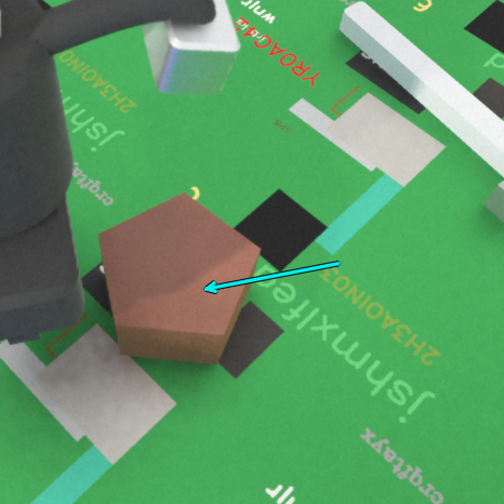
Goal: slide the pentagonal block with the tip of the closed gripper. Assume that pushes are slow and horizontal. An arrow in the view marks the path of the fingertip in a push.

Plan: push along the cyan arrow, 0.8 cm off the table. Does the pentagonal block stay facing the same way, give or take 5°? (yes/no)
yes

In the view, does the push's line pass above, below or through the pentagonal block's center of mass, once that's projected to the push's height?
Through it

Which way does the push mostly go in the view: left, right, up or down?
left

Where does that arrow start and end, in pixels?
From [338, 263] to [206, 288]
